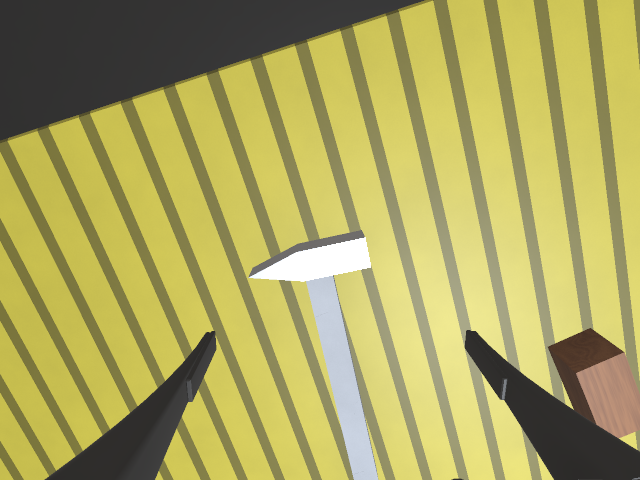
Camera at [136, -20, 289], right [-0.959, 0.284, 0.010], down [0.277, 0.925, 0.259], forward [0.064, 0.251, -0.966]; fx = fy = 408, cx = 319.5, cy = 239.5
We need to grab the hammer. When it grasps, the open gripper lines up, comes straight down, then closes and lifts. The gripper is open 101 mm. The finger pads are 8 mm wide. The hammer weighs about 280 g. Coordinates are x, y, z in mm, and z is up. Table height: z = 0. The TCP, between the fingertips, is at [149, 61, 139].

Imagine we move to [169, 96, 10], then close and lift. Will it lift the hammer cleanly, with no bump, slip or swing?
Yes

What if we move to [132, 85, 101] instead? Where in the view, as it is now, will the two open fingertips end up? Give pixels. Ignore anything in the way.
[283, 334] and [481, 333]

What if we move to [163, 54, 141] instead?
[176, 333] and [428, 332]
